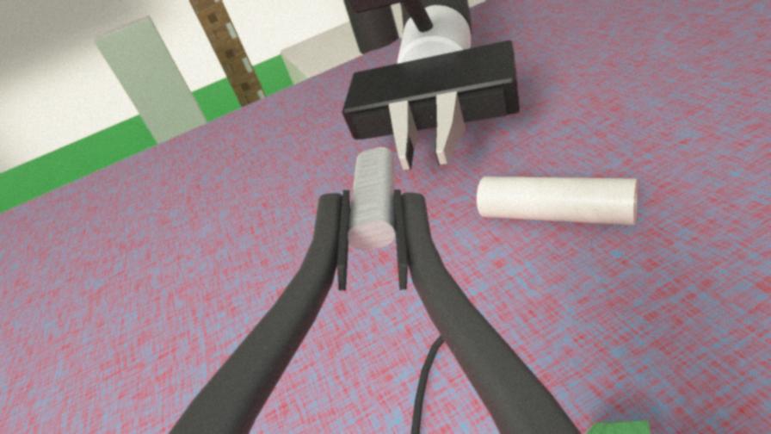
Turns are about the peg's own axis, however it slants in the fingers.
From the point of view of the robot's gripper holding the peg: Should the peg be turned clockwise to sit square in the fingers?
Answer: yes

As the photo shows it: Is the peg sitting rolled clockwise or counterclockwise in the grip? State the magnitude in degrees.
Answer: counterclockwise, 17°
